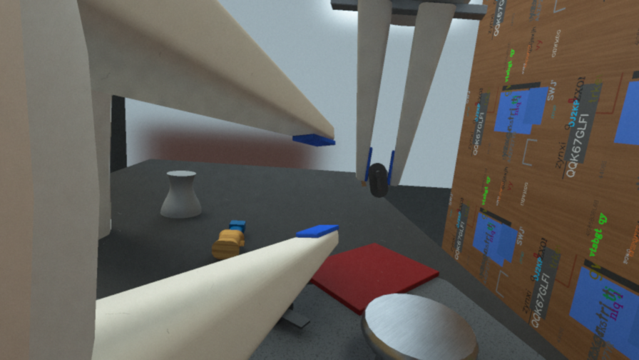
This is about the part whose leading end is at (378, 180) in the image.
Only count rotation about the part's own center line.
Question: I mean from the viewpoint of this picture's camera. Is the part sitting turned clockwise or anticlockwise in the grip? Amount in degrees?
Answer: anticlockwise, 16°

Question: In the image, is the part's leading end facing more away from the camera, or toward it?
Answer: toward
